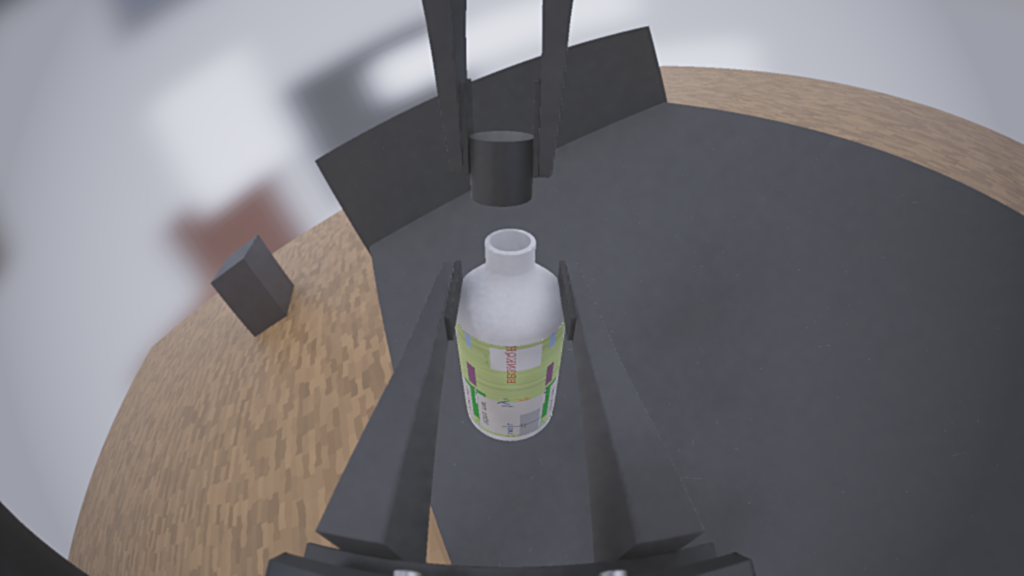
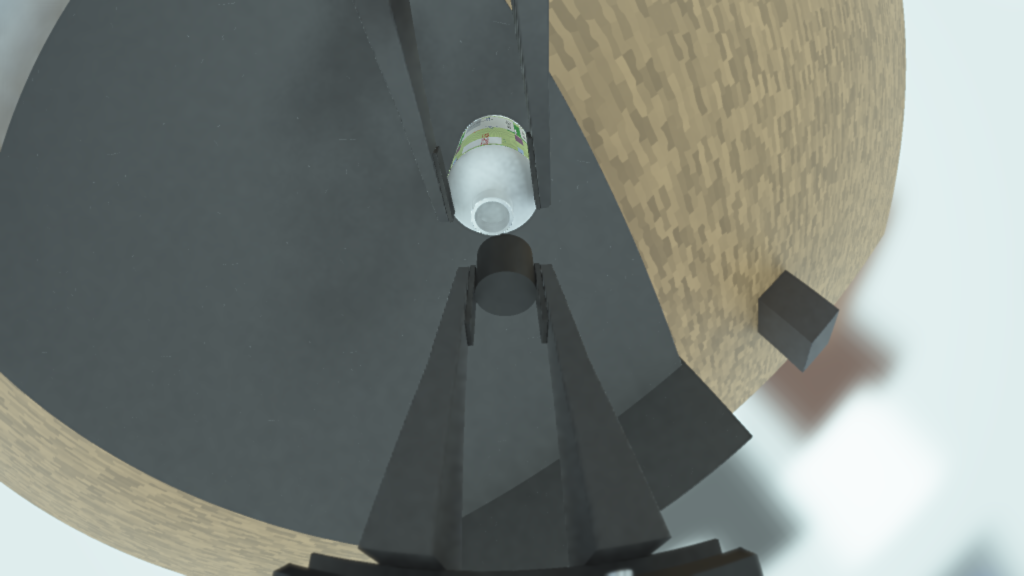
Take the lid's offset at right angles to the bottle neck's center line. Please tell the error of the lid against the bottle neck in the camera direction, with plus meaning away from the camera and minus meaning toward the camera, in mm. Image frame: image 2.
+12.2 mm
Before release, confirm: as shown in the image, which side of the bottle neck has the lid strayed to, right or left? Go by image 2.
Right
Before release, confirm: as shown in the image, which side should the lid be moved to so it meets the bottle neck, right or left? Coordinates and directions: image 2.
Left
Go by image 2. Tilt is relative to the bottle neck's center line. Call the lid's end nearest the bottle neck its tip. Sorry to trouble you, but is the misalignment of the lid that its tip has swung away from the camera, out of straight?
No
